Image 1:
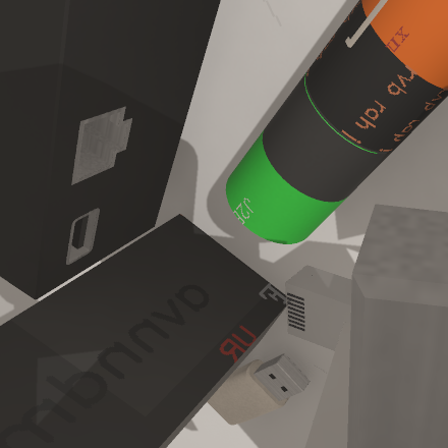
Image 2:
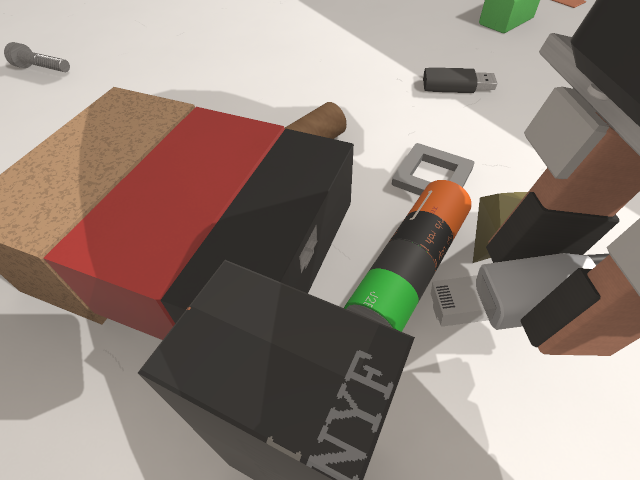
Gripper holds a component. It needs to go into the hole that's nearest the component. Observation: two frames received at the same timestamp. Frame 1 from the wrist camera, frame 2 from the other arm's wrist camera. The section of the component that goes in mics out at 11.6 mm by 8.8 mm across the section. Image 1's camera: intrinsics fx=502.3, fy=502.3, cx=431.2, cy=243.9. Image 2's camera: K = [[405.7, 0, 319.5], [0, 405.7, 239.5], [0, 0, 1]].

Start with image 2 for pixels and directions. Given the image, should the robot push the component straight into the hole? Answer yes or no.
No. Tilt the component's back end 25° toward the bottom of the picture and 11° to the near side, pivoting on its leading end. Move the component 4.8 mm toward the top of the picture and 1.4 mm to the far side. Then push it straight in.
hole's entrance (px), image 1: (98, 145)
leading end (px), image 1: (296, 298)
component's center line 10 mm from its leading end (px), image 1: (343, 315)
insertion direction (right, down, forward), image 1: [-0.81, -0.58, -0.06]
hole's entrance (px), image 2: (308, 248)
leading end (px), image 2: (436, 303)
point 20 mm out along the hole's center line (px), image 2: (367, 266)
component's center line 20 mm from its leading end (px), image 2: (504, 294)
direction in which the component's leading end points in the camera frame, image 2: [-0.99, 0.14, 0.03]
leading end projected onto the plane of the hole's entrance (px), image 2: (303, 262)
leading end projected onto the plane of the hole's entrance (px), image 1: (101, 163)

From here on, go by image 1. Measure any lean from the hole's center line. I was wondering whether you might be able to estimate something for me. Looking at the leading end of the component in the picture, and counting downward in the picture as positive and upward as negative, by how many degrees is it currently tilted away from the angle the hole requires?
+14°

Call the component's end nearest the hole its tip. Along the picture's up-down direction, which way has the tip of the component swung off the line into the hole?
Downward
